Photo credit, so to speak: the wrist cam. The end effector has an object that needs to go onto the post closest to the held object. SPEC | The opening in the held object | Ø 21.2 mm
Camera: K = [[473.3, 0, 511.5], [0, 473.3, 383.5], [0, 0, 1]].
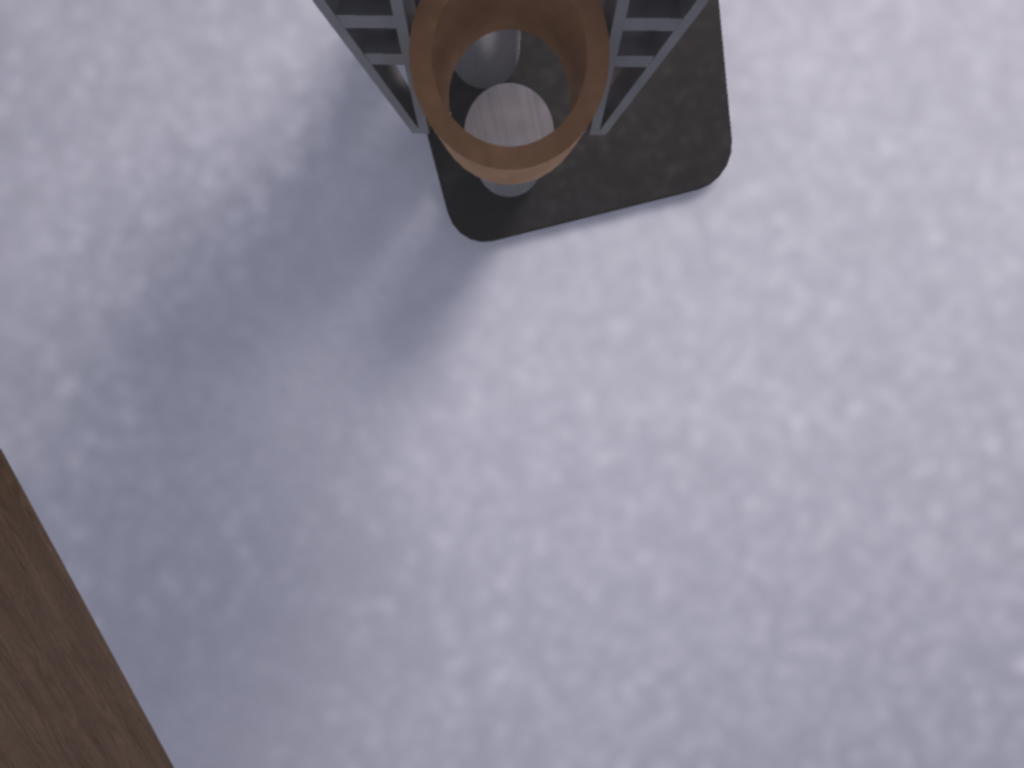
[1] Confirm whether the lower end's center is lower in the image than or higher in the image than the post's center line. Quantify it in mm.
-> 0.0 mm
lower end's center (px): (509, 100)
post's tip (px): (509, 134)
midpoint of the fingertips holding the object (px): (509, 123)
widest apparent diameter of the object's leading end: 176 px
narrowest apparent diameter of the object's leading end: 155 px
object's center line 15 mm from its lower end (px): (509, 71)
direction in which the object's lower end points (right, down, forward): [-0.01, -0.29, 0.96]
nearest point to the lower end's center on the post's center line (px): (509, 100)
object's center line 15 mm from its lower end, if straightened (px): (509, 71)
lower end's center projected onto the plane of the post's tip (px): (509, 134)
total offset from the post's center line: 0.1 mm
